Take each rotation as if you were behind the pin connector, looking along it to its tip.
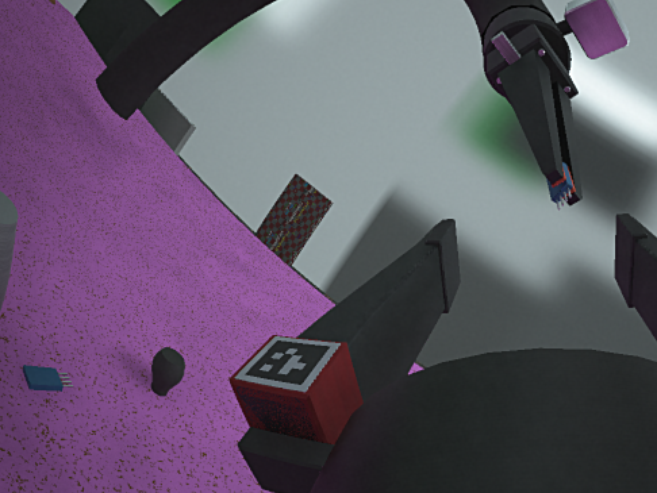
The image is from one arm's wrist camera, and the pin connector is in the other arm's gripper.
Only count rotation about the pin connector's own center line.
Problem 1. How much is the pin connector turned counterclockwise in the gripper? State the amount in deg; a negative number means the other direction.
-19
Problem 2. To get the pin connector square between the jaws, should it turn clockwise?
No
